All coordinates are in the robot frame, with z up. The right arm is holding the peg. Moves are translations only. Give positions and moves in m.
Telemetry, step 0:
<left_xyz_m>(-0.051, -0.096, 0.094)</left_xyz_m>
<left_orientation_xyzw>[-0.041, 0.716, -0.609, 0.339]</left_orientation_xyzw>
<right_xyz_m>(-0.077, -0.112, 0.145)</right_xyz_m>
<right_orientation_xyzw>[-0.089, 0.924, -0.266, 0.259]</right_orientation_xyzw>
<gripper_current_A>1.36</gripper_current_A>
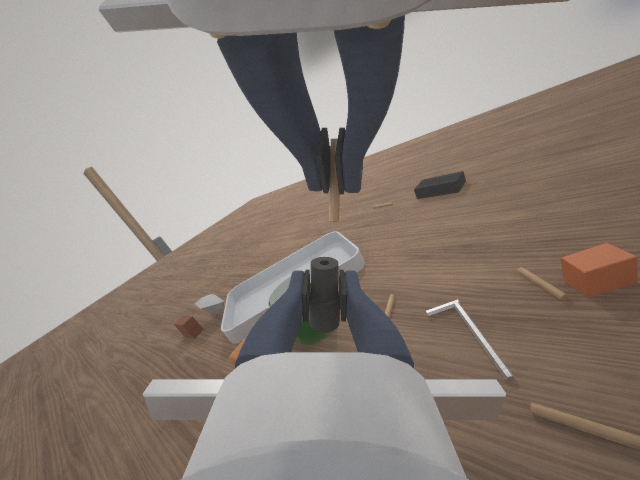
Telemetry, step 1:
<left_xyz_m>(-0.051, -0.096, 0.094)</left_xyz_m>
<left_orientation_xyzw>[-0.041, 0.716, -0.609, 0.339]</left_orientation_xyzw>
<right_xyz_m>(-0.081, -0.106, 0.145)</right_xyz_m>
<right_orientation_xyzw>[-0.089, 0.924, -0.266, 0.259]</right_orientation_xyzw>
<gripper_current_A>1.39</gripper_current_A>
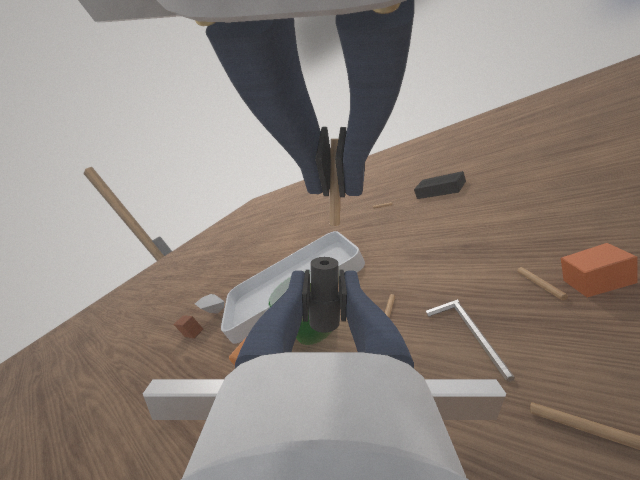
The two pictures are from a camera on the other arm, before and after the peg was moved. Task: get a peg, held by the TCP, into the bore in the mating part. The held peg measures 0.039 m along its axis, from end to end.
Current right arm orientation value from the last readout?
[-0.089, 0.924, -0.266, 0.259]
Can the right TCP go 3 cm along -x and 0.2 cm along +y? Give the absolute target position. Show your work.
Now at (-0.081, -0.106, 0.145)
Move by (-0.030, 0.002, 0.000)
x: -0.081 - 0.030 = -0.111
y: -0.106 + 0.002 = -0.104
z: 0.145 + 0.000 = 0.145
So: (-0.111, -0.104, 0.145)
